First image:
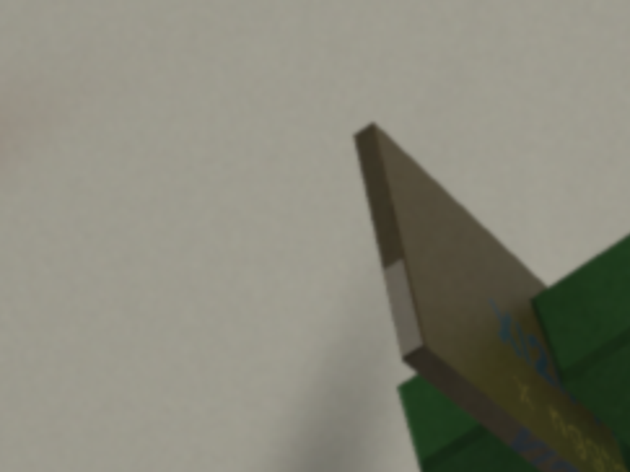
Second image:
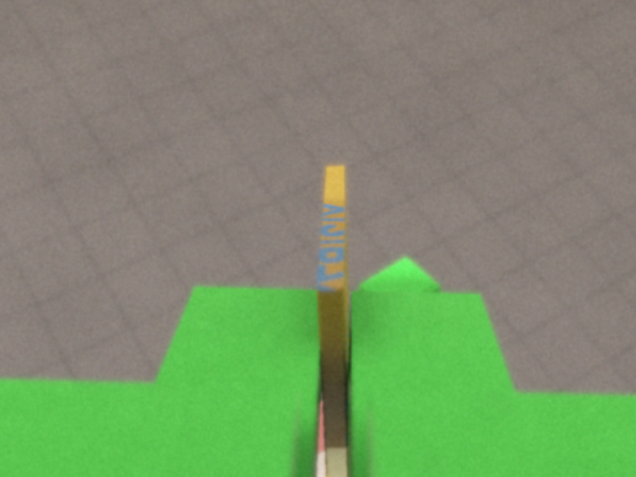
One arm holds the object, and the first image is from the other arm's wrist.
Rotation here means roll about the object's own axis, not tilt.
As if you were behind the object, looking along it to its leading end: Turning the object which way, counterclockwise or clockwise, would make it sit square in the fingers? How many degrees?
clockwise, 3°
